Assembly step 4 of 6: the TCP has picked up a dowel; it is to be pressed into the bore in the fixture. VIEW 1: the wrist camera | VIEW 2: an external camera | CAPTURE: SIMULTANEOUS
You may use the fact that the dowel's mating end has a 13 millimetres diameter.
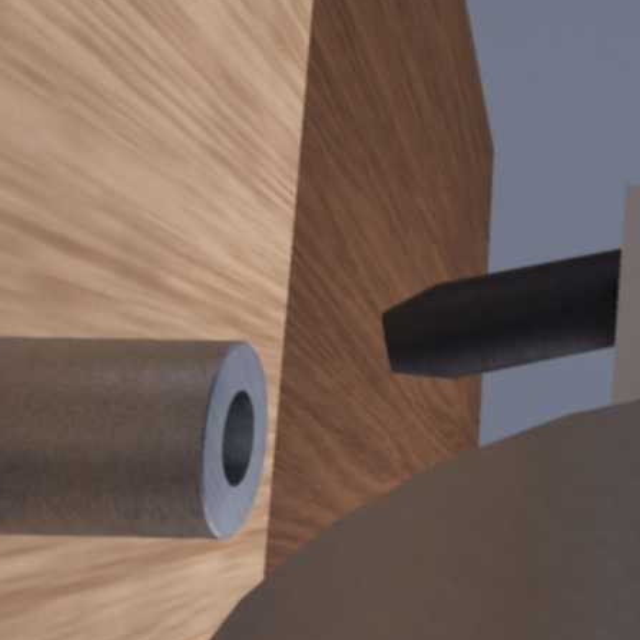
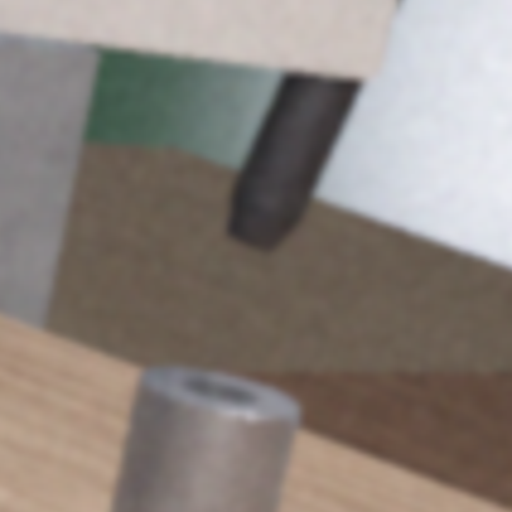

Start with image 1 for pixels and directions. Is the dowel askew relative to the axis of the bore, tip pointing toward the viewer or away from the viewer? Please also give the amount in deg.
6° toward
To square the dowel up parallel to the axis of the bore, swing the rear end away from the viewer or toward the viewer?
toward
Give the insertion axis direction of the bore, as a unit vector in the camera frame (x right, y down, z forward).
[-1.00, -0.01, 0.02]
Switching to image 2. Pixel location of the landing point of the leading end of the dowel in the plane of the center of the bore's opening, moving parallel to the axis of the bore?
(221, 370)
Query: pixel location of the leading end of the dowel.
(248, 245)
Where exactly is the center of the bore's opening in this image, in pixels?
(219, 390)
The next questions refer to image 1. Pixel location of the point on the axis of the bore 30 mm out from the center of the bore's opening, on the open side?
(452, 442)
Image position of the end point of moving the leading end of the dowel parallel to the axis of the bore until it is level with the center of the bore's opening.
(224, 339)
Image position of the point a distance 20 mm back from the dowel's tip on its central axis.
(533, 313)
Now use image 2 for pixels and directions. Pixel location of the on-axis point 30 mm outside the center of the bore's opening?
(258, 213)
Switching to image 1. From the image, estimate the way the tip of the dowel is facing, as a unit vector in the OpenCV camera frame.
[-0.98, 0.18, -0.13]
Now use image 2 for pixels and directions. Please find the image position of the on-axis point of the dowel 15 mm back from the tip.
(285, 162)
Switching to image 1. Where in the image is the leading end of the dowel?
(387, 342)
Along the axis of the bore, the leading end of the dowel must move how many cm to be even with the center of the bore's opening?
2.19 cm
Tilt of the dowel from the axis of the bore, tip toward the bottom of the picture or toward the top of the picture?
down
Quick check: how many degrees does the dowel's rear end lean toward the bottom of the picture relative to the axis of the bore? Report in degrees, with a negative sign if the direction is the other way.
-13
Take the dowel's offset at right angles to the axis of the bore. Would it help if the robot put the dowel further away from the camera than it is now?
Yes
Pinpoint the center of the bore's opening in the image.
(238, 437)
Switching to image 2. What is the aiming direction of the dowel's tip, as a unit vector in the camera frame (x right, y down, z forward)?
[-0.40, 0.91, 0.11]
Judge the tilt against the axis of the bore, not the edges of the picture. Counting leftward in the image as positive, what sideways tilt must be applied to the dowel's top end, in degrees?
12°
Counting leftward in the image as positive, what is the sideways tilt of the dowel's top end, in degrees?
-12°
